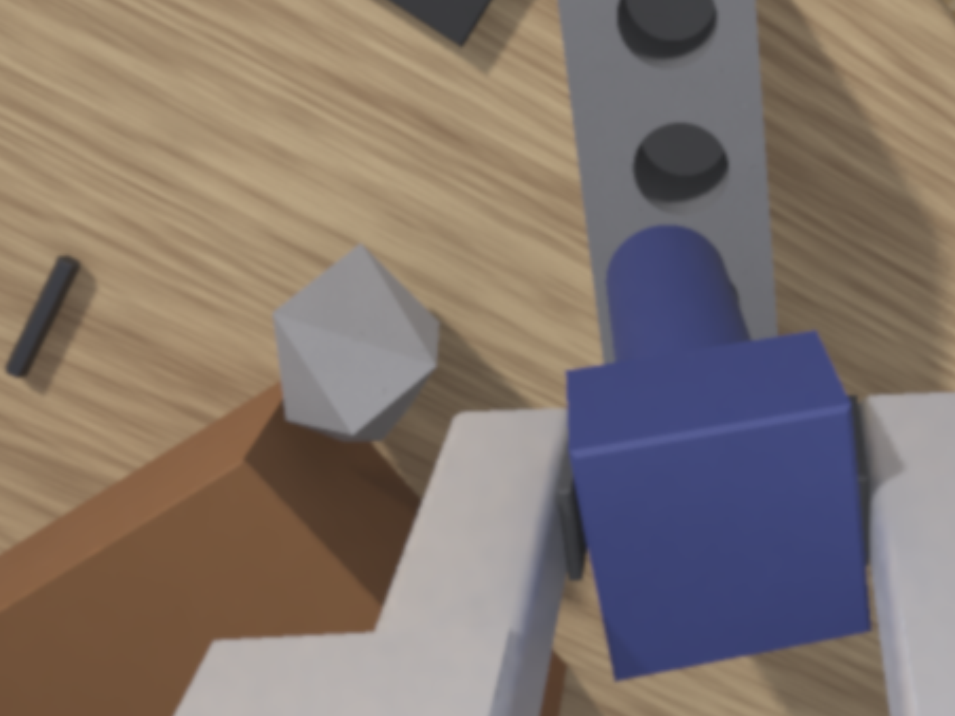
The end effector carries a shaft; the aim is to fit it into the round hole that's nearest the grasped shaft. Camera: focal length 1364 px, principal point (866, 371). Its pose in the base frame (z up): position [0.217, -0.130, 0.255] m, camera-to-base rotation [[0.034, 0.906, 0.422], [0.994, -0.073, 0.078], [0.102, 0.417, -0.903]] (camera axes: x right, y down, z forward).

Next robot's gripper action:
Tilt the shaft's back end 6 deg left, pivoting on its tip. Move the shaft 0.9 mm right and 6.4 mm away from the camera. Then guide it straight in.
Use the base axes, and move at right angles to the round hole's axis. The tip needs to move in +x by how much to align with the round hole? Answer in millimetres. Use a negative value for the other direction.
6.4
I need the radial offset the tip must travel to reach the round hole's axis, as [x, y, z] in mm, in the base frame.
[6.4, -0.2, 0.0]
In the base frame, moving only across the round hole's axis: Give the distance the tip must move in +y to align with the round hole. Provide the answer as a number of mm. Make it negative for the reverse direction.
-0.2
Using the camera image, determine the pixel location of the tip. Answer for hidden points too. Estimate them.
(666, 282)
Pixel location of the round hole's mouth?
(681, 169)
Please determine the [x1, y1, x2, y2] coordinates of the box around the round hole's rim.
[633, 122, 729, 215]
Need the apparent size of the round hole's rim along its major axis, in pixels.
97 px
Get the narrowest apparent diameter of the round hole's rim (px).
92 px
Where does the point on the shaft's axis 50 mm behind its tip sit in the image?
(708, 456)
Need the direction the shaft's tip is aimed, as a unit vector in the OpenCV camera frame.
[-0.21, -0.41, 0.89]
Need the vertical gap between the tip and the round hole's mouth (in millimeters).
75.1 mm
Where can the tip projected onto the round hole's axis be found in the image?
(669, 326)
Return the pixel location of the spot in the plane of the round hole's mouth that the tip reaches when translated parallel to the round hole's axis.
(679, 135)
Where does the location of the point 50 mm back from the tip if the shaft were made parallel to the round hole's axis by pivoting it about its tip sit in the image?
(651, 460)
